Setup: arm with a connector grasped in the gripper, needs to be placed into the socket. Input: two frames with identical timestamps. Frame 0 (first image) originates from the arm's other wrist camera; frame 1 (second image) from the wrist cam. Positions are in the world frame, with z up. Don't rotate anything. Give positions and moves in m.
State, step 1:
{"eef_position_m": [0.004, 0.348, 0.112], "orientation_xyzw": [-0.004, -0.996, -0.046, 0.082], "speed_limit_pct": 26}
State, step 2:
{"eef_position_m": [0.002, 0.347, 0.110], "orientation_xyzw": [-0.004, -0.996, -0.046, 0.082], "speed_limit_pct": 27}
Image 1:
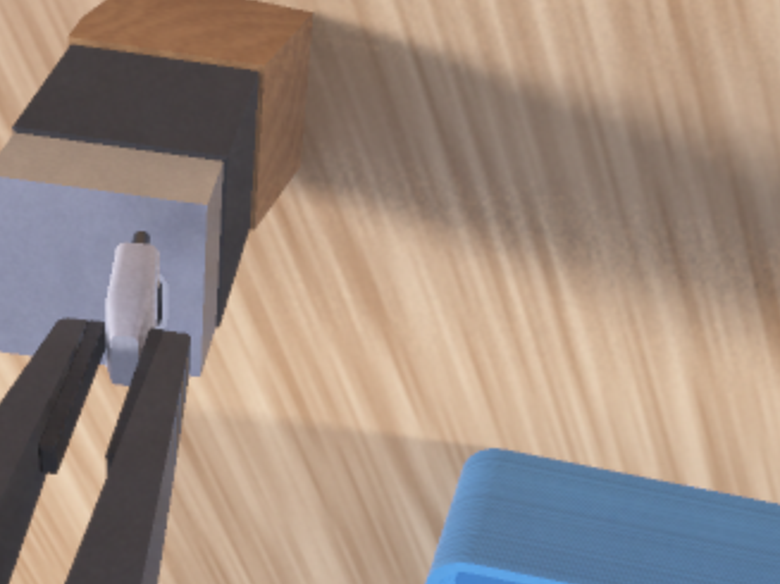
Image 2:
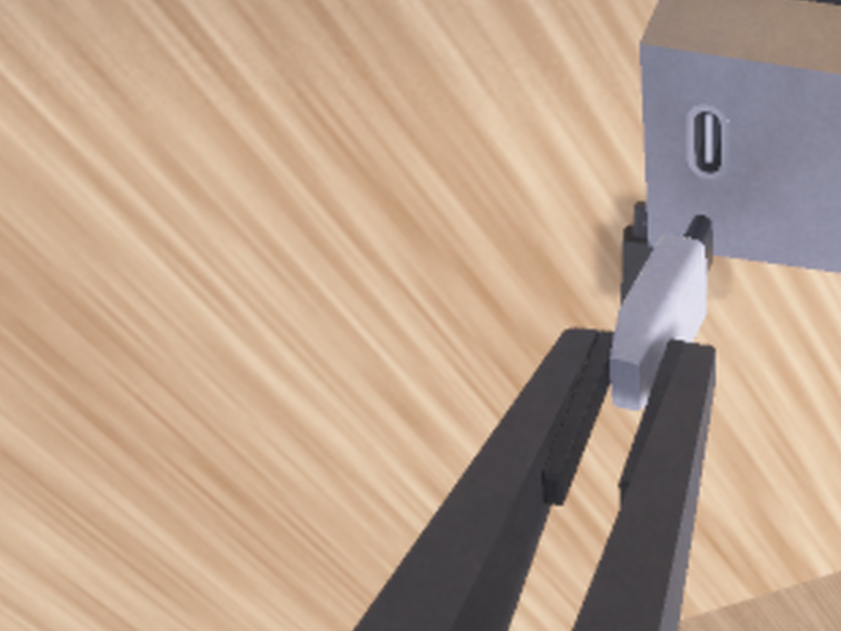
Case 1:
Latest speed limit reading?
27%
